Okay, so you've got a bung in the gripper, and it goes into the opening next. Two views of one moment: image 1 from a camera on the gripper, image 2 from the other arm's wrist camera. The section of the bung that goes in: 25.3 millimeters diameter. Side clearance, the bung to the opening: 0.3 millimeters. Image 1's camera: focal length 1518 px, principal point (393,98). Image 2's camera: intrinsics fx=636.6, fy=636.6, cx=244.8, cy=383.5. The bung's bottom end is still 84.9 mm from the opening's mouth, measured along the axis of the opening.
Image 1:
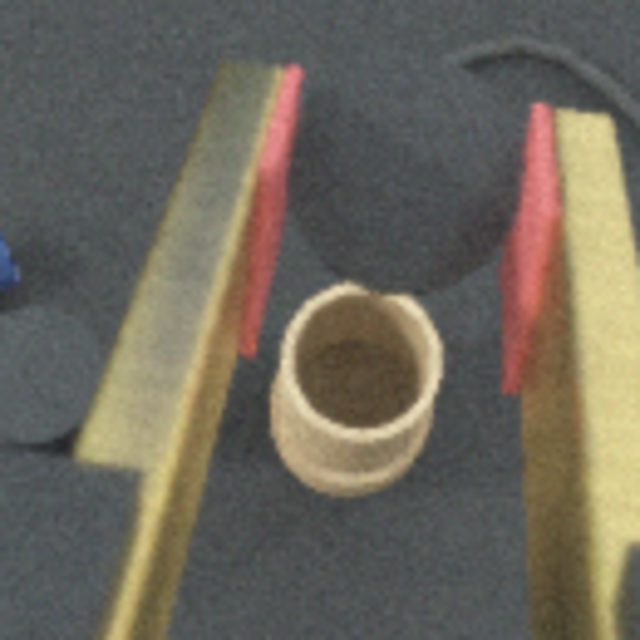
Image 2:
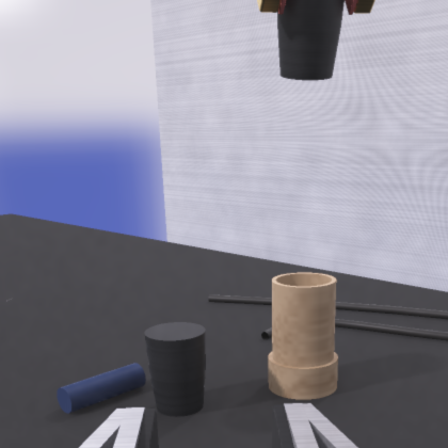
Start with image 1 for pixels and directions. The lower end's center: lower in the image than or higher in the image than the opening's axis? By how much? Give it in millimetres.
0.1 mm higher
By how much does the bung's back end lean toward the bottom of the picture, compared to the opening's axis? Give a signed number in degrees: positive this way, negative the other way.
12
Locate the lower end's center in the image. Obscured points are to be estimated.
(395,211)
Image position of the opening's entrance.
(361,359)
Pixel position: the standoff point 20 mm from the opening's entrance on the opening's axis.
(368,332)
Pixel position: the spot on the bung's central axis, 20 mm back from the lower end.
(400,190)
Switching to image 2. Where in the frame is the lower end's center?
(306,76)
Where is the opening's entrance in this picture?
(303,279)
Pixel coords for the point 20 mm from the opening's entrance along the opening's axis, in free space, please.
(304,235)
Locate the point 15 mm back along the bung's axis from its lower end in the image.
(308,34)
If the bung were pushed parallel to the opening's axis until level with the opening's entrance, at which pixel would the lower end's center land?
(303,279)
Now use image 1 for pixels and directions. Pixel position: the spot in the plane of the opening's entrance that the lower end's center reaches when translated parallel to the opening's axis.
(361,359)
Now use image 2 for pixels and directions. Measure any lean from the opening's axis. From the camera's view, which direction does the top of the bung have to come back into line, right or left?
Left
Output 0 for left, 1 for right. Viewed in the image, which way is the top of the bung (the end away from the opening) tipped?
1
